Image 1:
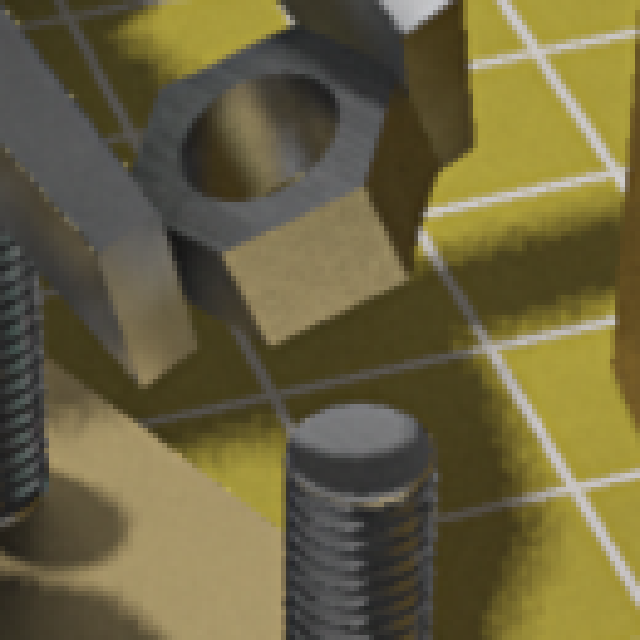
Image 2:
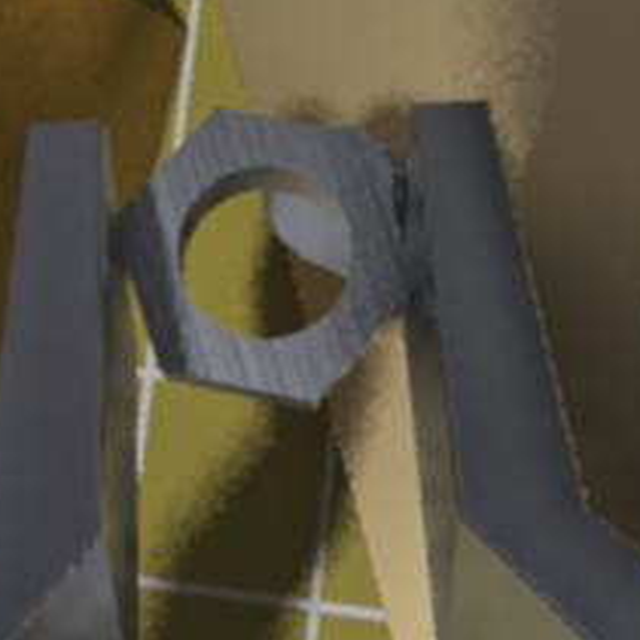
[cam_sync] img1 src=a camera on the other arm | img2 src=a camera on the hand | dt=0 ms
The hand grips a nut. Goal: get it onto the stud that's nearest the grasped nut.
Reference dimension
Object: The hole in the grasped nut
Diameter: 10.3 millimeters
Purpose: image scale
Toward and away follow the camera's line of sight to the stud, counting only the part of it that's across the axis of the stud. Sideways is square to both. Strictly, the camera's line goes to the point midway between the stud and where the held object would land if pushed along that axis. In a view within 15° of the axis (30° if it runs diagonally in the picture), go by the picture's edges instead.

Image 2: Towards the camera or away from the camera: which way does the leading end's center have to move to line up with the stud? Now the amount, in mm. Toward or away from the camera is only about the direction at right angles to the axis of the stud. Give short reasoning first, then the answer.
Image 2: leading end at (265, 270), stud at (326, 190)
Image 1: leading end at (306, 233), stud at (360, 449)
Let g be the gap along the axis, d the offset away from image 2's camera, and s the offset downward in image 2
s ≈ 6.5 mm
In image 2 it looks 1.1 mm out along the axis: 0.39 g + 0.92 d - 0.05 s = 1.1
In image 1 it looks 13.2 mm out along the axis: 0.77 g + 0.01 d + 0.63 s = 13.2
Solving: g = 11.9 mm, d = -3.5 mm
=> 3.5 mm away
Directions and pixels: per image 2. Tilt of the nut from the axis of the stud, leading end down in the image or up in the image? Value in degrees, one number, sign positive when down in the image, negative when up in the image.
+8
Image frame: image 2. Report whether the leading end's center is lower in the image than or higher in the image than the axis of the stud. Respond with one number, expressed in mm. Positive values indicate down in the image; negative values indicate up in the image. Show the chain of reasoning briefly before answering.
Leading end at (265, 270), stud at (326, 190)
Gap along the axis ≈ 11.7 mm
Pushed straight on, it lands at (330, 296)
Its miss has a component of 94.7 px down in the image
Scale that way ≈ 14.61 px/mm
Offset = 94.7 / 14.61 = 6.5 mm
=> +6.5
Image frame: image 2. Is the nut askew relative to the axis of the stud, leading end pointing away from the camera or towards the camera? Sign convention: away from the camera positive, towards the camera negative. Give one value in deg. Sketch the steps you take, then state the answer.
Leading end at (265, 270)
10 mm back along its center line: (264, 248)
If it were straight, that would be at (201, 245)
The difference has a component of 53.2 px towards the camera
At about 15.53 px/mm, that's 53.2 / 15.53 = 3.4 mm
Its tail end leans asin(3.4 / 10) = 20° that way, so its leading end points away from the camera
=> +20
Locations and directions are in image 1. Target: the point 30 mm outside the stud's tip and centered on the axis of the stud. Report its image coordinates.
(368, 39)
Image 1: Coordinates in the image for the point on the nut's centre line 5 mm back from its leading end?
(279, 177)
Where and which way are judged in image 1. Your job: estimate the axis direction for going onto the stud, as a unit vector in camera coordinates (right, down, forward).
[0.01, 0.64, 0.77]
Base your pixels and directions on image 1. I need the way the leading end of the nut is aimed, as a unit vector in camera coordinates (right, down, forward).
[0.35, 0.49, 0.80]
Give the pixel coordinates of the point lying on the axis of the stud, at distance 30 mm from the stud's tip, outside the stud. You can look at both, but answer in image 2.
(138, 92)
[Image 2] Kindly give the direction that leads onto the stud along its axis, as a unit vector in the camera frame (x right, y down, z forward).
[0.39, 0.21, 0.90]
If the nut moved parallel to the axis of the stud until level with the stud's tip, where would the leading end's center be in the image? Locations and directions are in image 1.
(305, 384)
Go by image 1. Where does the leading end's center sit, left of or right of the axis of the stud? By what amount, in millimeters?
3.6 mm left
